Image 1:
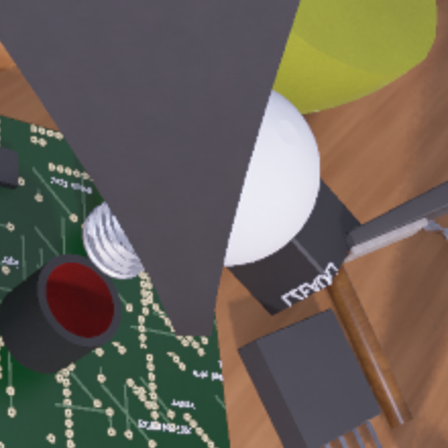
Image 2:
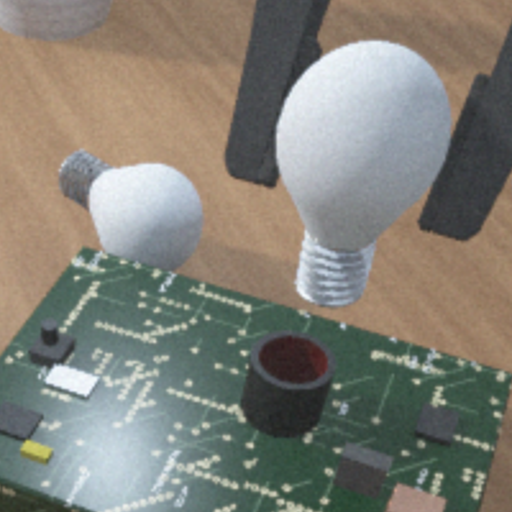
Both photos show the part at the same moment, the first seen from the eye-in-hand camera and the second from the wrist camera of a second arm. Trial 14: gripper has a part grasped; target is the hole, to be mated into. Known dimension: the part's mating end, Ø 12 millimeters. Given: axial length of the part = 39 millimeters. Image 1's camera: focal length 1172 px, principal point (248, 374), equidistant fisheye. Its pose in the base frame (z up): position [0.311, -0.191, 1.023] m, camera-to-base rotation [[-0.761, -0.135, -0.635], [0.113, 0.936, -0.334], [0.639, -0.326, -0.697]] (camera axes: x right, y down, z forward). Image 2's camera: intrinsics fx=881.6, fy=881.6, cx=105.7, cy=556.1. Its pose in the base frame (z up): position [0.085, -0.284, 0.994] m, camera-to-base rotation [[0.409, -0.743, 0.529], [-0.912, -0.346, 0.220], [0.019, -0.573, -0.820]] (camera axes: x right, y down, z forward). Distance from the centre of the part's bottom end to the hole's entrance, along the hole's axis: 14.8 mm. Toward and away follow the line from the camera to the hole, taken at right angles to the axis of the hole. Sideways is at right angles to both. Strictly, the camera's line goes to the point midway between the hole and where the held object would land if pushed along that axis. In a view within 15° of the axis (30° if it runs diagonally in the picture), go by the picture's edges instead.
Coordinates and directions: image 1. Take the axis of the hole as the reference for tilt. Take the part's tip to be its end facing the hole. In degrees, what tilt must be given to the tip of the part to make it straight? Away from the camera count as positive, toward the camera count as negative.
-2.2°
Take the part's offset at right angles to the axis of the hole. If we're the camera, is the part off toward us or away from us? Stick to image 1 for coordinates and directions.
toward us
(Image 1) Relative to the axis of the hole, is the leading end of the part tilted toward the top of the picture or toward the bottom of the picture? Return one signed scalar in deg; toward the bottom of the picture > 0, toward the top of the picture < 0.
-2.1
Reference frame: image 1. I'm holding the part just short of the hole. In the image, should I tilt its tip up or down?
Down
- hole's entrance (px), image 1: (80, 299)
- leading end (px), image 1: (113, 243)
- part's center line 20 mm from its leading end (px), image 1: (194, 191)
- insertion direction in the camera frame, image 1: [-0.64, 0.33, 0.70]
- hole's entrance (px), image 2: (293, 359)
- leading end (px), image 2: (329, 288)
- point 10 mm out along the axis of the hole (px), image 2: (304, 317)
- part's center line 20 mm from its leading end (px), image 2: (352, 181)
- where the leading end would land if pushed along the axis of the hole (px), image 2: (312, 352)
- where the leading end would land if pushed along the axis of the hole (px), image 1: (62, 281)
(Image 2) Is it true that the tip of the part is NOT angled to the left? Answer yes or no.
yes
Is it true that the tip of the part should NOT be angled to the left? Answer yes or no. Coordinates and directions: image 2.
no
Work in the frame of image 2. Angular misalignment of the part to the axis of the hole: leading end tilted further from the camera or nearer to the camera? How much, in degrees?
0.8 degrees nearer
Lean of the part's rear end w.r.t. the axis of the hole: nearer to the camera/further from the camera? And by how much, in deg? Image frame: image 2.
0.8 degrees further
